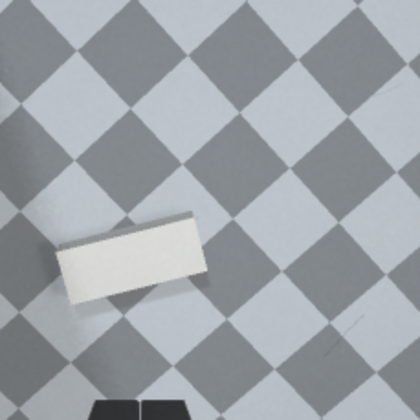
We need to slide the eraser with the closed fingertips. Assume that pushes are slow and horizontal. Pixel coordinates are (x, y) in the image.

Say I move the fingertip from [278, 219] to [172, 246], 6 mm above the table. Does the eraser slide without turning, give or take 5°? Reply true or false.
true
